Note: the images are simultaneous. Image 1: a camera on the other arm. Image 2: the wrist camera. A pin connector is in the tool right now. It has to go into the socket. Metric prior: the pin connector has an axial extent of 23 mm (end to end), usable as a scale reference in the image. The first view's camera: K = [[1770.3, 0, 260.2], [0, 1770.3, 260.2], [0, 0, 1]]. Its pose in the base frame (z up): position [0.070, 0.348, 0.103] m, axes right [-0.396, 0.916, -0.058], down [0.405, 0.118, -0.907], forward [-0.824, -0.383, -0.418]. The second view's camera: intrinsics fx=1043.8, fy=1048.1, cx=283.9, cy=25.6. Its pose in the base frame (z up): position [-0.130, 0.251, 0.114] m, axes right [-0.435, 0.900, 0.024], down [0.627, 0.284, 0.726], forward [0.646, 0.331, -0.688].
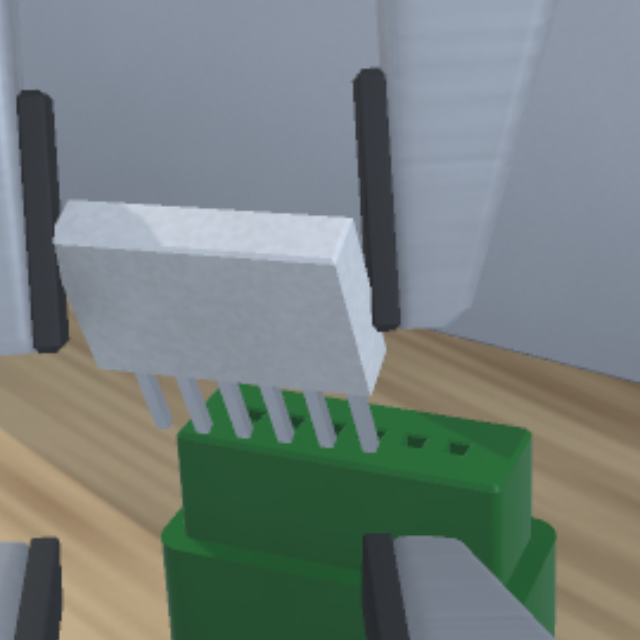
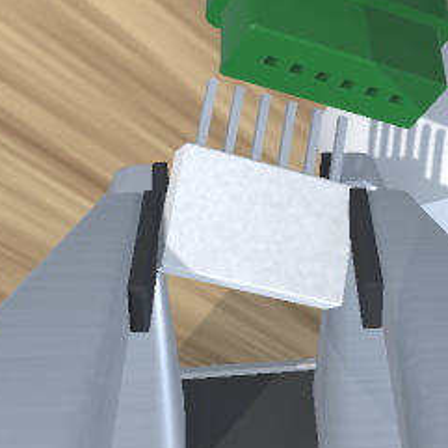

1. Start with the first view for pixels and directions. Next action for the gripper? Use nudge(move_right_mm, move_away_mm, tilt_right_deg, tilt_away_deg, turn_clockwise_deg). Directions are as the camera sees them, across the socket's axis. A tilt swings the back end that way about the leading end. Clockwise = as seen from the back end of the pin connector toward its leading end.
nudge(6.9, 2.0, 9, 20, 3)
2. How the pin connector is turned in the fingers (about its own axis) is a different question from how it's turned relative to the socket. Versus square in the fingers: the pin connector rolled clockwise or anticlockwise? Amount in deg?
clockwise, 21°
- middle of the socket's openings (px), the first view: [352, 430]
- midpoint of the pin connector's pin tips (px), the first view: [265, 435]
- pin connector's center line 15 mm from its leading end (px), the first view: [221, 307]
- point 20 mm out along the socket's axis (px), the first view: [342, 200]
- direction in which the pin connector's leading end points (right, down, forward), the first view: [0.22, 0.69, 0.69]
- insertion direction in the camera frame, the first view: [0.06, 0.91, 0.42]
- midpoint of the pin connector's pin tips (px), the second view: [279, 98]
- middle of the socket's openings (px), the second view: [335, 82]
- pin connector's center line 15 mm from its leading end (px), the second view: [259, 217]
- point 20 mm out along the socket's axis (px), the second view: [345, 220]
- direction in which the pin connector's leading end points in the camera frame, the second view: [0.15, -0.90, 0.40]
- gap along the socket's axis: 0.0011 m
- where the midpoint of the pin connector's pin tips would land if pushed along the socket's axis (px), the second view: [278, 92]
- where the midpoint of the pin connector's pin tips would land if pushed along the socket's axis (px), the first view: [266, 447]
